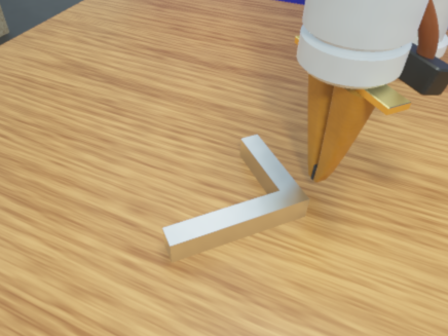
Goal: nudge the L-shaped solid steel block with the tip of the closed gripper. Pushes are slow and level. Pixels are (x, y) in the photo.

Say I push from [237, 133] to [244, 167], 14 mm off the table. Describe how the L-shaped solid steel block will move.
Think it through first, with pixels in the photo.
In the photo, it goes mostly down.
The center of mass is at [249, 200].
The push's line passes through the center of mass.
Pushing down, through the center of mass, slides it with almost no turn.
Answer: It slides along with almost no turn.
